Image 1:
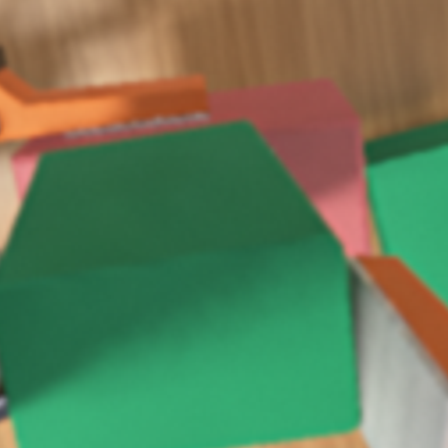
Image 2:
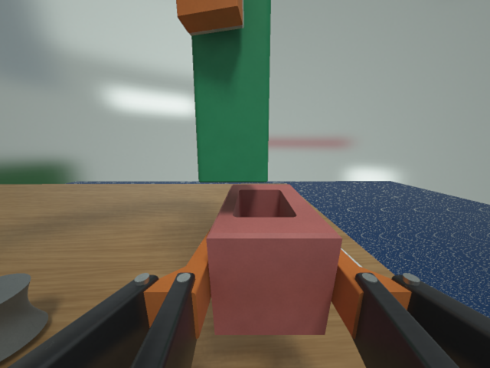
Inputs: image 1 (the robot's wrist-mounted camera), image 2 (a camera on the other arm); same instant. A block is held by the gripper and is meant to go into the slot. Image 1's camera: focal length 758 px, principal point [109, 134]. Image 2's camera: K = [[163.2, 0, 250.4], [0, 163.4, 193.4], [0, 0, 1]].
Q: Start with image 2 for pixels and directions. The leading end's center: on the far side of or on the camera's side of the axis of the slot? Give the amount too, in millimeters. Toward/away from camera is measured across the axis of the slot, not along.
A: camera's side, 4.1 mm
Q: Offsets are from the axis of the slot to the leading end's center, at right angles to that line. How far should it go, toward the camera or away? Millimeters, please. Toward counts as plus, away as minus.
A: -4.1 mm
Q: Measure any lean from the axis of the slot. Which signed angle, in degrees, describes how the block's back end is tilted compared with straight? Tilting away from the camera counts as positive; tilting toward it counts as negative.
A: +8°
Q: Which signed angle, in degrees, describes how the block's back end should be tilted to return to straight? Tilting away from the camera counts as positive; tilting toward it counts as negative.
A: -8°
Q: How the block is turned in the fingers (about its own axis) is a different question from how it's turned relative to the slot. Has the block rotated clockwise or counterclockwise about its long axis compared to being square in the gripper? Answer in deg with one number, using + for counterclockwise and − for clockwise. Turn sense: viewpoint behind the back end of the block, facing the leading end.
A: 11
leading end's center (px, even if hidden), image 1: [154, 199]
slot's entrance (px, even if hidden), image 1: [183, 234]
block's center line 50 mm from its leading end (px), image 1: [167, 295]
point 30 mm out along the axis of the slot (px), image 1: [177, 287]
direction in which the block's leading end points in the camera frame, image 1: [0.01, -0.24, 0.97]
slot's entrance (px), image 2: [261, 200]
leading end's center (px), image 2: [236, 178]
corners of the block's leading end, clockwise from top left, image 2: [198, 182], [218, 176], [259, 176], [267, 182]
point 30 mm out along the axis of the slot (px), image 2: [262, 151]
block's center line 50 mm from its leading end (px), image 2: [235, 85]
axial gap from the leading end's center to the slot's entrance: 14.7 mm
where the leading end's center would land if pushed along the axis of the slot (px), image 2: [237, 202]
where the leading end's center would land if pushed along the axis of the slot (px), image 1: [159, 179]
